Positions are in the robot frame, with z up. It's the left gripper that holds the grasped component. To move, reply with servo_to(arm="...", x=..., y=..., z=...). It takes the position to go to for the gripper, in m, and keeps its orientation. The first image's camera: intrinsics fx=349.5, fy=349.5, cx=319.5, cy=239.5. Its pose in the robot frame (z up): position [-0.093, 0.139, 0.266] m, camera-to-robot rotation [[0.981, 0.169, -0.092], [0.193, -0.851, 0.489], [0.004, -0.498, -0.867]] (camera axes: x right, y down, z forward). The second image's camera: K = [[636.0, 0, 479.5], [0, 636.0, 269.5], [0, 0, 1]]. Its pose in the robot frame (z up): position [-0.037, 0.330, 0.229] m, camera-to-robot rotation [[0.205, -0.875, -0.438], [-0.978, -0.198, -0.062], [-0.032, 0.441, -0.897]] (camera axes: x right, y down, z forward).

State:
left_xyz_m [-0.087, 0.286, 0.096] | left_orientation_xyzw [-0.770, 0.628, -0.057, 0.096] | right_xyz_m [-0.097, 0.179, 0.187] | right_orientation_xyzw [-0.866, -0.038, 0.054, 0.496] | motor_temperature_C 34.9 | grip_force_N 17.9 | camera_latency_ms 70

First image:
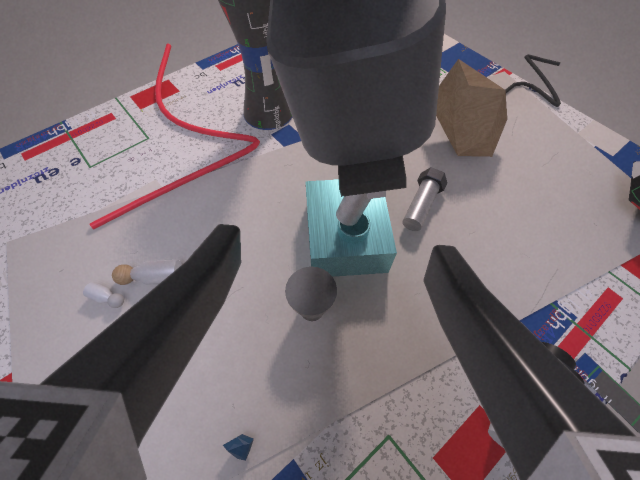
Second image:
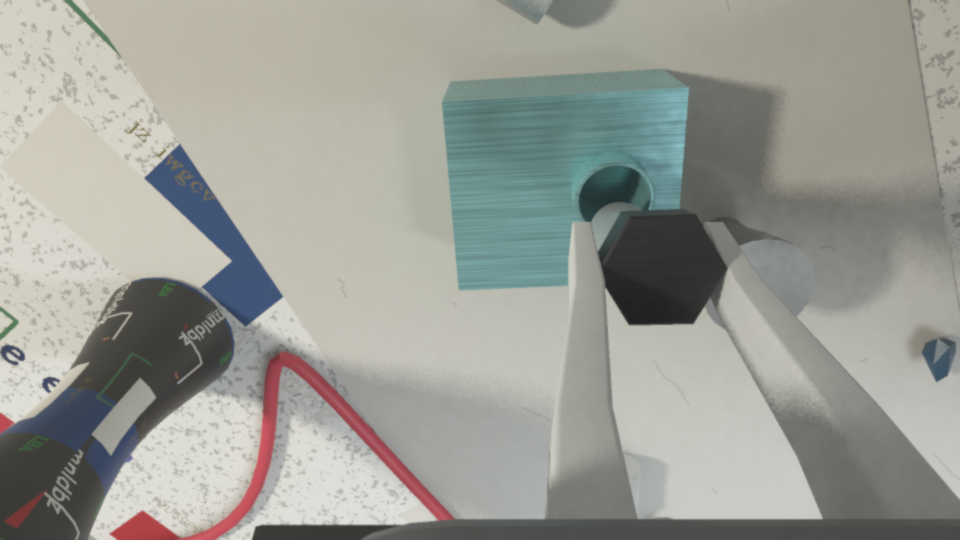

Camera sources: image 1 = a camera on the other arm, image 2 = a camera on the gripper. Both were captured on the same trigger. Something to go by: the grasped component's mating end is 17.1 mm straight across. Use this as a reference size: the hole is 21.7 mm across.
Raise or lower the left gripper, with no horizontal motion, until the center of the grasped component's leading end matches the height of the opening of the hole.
servo_to(arm="left", x=-0.087, y=0.286, z=0.086)
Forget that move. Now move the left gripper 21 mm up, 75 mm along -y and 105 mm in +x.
servo_to(arm="left", x=0.018, y=0.211, z=0.117)
